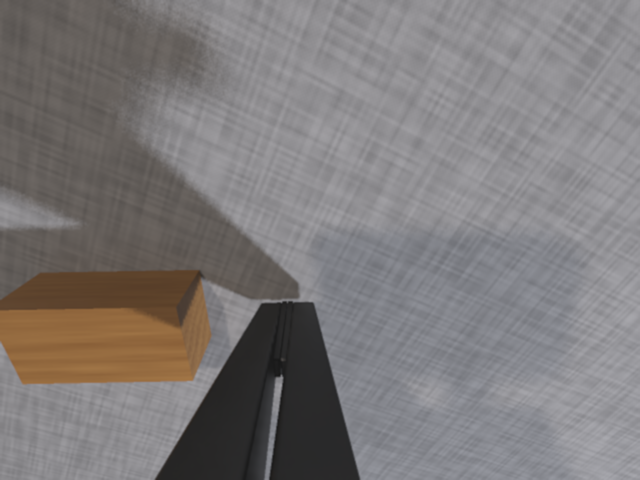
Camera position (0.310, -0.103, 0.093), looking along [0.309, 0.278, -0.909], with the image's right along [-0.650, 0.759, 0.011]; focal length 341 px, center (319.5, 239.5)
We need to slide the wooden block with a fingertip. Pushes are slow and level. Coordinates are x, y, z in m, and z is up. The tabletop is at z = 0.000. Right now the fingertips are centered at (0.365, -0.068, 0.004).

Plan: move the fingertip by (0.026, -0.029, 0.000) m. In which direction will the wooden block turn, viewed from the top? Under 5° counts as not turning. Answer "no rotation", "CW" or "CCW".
no rotation

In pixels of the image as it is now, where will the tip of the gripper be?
(166, 311)

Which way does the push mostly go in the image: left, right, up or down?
left

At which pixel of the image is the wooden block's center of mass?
(114, 325)
